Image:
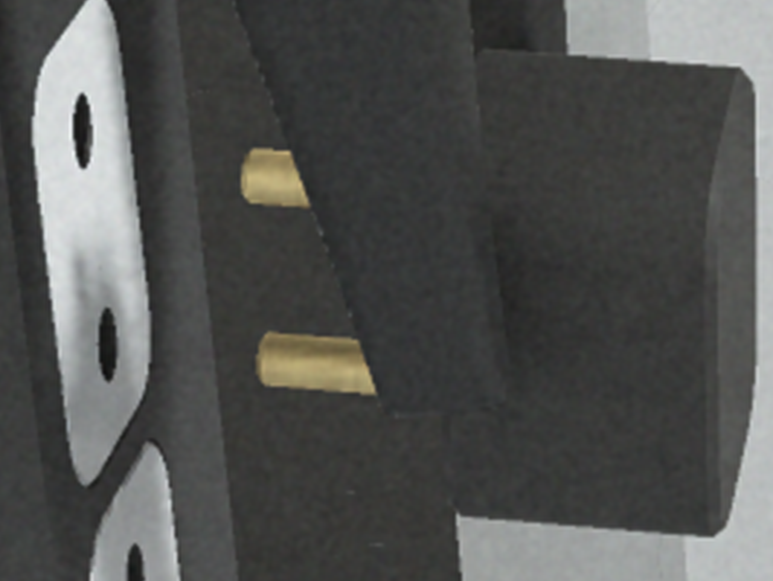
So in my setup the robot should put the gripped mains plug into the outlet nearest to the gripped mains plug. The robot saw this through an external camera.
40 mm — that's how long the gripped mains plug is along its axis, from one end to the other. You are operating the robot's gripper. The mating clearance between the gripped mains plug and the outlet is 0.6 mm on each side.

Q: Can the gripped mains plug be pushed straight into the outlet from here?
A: No. Swing the gripped mains plug's rear end 5.0 degrees toward the top of the picture, pivoting on its tip. Twist it 16.5 degrees clockwise, as seen from its rear end. Move the gripped mains plug 2.6 mm toward the top of the picture and 5.1 mm away from the viewer. Then guide it straight in.
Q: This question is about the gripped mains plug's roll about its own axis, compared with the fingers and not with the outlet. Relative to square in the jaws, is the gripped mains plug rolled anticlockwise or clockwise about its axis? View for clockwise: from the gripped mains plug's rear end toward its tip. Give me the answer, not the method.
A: anticlockwise
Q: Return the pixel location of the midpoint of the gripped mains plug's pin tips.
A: (253, 268)
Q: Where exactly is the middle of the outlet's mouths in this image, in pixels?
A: (95, 239)
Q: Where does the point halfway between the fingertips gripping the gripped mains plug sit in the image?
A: (484, 331)
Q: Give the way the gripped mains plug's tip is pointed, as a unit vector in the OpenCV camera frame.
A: [-0.99, -0.09, 0.14]
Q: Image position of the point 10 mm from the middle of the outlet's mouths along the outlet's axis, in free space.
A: (212, 237)
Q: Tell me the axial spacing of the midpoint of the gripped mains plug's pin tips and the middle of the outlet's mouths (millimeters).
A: 14.7 mm
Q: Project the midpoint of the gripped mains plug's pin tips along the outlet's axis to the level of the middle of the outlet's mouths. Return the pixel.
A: (80, 270)
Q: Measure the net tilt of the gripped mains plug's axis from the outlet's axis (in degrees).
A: 5.3 degrees
